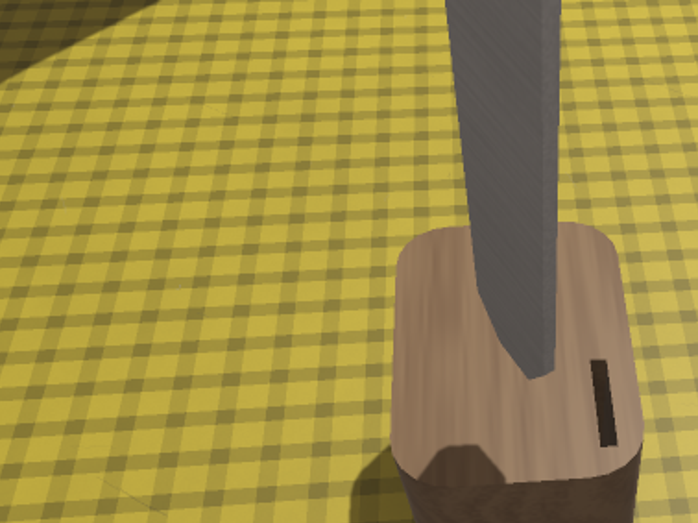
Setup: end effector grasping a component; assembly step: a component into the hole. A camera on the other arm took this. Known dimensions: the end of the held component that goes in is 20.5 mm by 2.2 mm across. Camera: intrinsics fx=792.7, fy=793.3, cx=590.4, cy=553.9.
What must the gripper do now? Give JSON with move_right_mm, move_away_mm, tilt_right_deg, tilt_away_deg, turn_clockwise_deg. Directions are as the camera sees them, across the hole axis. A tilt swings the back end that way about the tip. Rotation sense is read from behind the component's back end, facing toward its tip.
{"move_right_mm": 15.8, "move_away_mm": 4.6, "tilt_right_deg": -2, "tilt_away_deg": 5, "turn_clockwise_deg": 29}

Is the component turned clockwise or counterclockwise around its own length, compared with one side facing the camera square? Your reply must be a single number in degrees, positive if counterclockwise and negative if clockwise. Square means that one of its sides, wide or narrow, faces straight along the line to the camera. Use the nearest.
29

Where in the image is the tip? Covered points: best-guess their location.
[516, 359]

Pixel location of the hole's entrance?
[603, 401]

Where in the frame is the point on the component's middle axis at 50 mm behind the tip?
[502, 88]

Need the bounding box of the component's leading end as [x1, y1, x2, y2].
[500, 339, 534, 380]

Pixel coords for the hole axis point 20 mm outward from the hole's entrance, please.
[607, 326]

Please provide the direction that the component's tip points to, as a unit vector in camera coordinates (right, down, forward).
[-0.05, 0.40, 0.91]

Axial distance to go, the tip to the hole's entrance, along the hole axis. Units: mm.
17.0 mm
